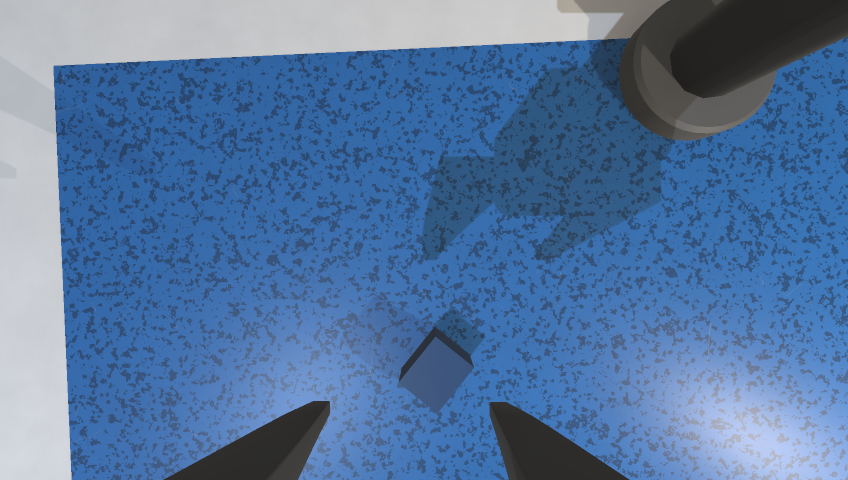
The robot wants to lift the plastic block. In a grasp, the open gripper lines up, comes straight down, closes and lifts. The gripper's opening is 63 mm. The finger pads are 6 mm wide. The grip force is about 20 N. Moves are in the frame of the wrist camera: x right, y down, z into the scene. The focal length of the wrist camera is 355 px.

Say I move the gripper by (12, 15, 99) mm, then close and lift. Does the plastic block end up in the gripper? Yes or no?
Yes

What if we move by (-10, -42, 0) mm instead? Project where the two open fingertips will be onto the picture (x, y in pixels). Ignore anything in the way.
(305, 301) and (464, 301)

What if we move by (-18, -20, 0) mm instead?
(285, 357) and (444, 357)
